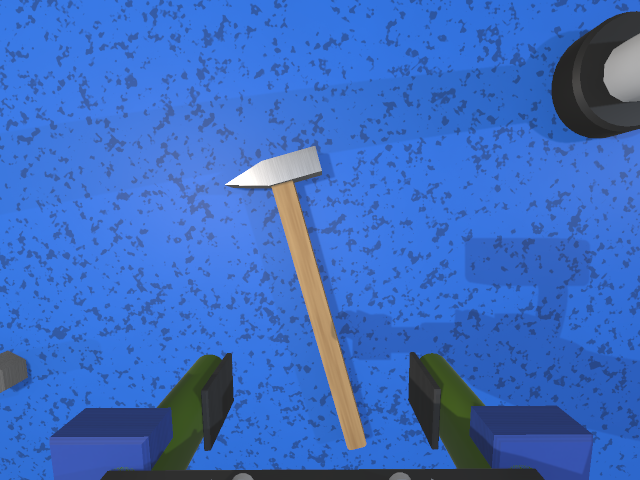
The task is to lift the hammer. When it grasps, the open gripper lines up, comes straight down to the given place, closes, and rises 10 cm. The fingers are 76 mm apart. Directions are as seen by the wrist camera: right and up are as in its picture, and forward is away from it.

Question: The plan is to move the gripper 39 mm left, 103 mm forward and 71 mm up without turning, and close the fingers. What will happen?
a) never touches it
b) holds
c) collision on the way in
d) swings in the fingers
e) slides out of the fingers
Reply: b

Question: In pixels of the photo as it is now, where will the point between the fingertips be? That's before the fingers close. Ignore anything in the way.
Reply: (275, 226)

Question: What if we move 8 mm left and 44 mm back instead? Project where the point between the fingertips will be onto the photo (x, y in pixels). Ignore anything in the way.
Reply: (288, 479)

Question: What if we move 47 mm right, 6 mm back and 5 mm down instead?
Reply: (436, 396)
